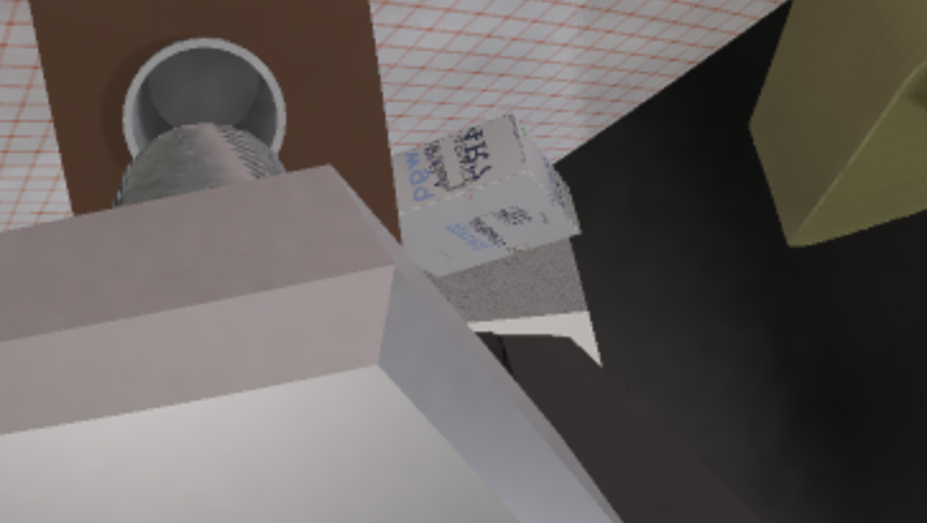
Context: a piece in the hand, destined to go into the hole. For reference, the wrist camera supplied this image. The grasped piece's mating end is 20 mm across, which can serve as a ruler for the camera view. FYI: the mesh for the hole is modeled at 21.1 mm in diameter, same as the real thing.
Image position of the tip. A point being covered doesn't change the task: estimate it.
(205, 207)
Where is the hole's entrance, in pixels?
(204, 119)
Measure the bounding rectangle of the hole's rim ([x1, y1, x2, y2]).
[131, 47, 277, 190]
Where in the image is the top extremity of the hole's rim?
(204, 47)
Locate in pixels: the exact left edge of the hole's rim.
(131, 120)
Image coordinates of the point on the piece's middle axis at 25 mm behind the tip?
(204, 275)
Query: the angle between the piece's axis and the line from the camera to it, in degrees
13
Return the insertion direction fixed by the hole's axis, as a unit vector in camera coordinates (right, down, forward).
[-0.03, -0.26, 0.96]
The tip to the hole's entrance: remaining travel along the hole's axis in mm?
Unclear from nearly end-on: roughly 29 to 44 mm. A side view would help.
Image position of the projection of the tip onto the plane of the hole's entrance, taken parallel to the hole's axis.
(204, 148)
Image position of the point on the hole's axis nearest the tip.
(205, 170)
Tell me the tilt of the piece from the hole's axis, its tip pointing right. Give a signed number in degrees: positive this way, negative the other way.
+1
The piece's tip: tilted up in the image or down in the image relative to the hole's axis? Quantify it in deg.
1° down
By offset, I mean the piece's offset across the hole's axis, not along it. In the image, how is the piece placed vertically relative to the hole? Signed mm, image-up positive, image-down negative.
-4.2 mm
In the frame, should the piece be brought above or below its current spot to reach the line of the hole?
Above
